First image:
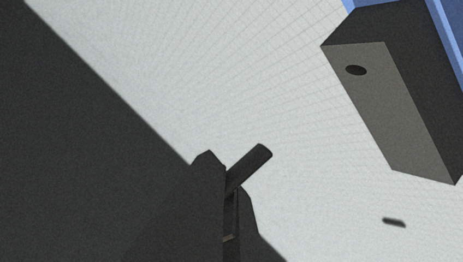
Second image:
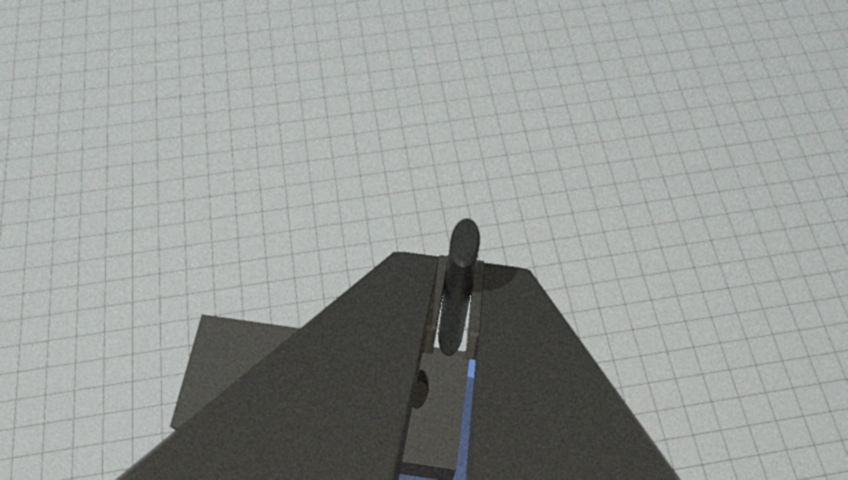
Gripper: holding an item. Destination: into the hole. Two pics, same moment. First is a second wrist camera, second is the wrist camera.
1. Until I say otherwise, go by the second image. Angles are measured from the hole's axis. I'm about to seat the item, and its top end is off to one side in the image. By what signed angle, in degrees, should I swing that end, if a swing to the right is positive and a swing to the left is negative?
-2°
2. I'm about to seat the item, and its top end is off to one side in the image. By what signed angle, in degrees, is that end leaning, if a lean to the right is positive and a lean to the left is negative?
2°
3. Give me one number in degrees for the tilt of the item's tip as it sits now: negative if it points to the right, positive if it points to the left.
+2°
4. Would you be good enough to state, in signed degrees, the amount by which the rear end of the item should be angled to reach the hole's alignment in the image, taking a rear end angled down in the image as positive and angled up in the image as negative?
+11°
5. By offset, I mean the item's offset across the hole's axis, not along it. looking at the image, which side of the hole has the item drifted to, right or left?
right
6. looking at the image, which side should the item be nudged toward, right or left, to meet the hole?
left
